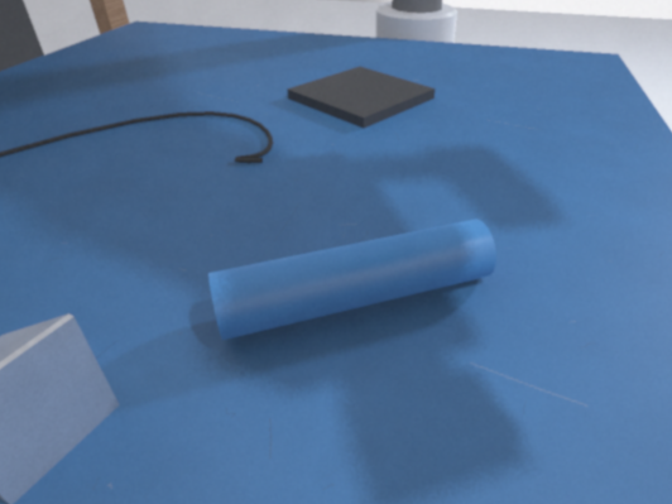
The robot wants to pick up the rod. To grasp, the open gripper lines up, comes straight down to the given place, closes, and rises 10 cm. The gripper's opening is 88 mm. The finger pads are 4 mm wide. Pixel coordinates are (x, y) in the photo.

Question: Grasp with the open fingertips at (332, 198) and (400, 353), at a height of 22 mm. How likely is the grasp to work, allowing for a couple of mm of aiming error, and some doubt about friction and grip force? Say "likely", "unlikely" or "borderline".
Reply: unlikely
